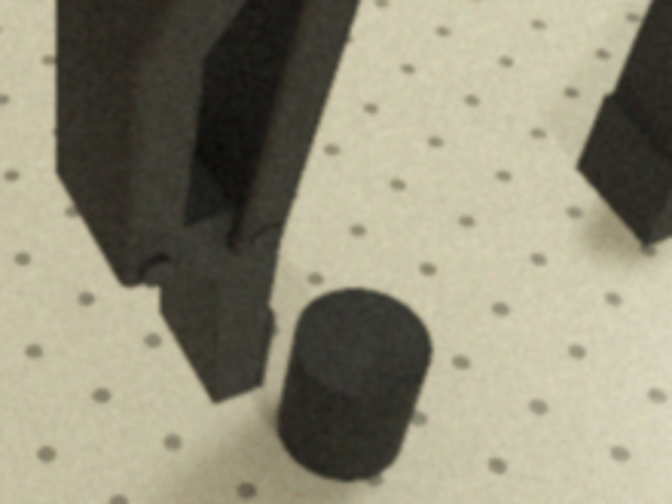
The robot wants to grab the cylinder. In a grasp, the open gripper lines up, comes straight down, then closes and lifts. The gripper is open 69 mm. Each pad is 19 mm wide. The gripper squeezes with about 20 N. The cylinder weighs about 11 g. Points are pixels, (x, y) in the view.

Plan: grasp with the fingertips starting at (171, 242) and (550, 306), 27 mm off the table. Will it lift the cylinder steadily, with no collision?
No.
